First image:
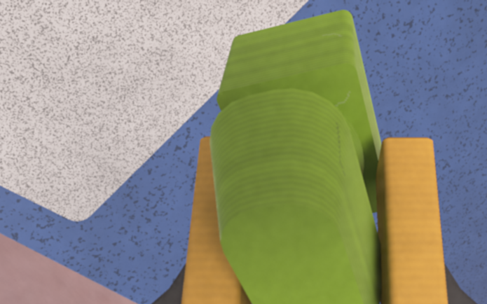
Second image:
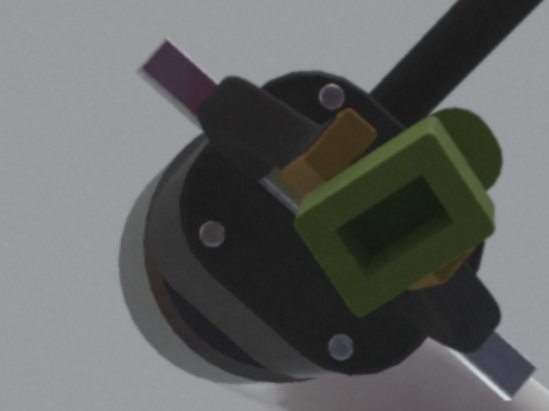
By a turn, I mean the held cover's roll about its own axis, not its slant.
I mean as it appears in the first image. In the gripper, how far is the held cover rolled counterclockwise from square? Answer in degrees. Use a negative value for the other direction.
15
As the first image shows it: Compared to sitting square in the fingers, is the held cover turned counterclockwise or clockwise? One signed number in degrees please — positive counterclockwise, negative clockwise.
15
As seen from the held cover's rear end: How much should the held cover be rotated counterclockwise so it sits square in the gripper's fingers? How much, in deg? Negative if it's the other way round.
-15
